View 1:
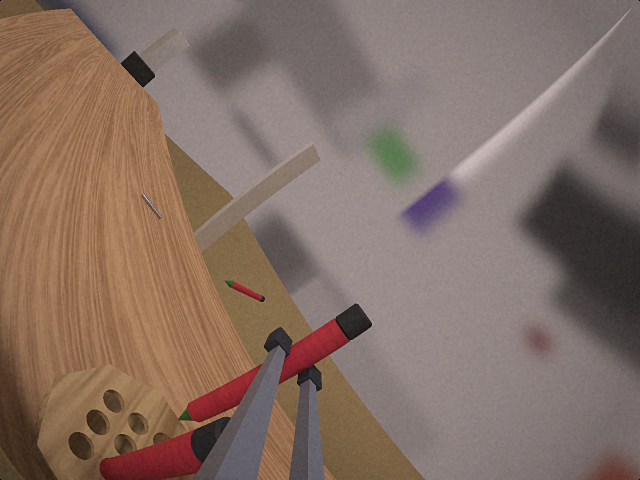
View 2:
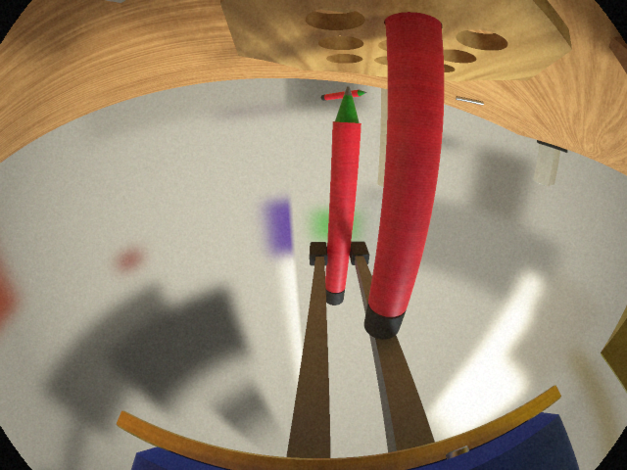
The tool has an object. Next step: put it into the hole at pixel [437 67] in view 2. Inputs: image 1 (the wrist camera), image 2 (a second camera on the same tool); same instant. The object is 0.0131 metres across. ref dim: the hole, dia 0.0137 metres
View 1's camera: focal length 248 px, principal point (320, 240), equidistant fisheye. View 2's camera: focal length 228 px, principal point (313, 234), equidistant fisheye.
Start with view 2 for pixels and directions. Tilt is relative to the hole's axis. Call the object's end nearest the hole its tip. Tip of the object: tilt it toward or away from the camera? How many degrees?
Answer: Away, 1.6°

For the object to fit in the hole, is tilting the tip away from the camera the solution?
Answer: Yes

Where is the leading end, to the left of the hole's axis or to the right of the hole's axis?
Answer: Left

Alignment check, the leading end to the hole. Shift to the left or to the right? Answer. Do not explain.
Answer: Right

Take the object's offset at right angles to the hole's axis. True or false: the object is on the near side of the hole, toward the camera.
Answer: False

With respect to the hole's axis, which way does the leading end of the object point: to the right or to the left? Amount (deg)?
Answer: 2.5° right

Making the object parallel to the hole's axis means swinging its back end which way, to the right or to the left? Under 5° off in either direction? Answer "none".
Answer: none
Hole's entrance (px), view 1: (114, 401)
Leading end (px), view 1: (178, 419)
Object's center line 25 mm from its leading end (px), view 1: (205, 407)
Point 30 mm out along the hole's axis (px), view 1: (136, 385)
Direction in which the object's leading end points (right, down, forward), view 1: [-0.82, 0.57, -0.04]
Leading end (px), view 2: (348, 86)
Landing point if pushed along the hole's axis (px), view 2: (348, 69)
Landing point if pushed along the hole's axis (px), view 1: (171, 422)

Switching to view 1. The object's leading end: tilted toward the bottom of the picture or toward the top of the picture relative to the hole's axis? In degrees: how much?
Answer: 1.3° up

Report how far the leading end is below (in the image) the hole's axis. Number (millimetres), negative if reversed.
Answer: +26.2

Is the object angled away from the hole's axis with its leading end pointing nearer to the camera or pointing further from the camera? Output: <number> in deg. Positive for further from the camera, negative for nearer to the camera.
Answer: -2.7

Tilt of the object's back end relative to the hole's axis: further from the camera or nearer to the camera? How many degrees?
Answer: 2.7° further
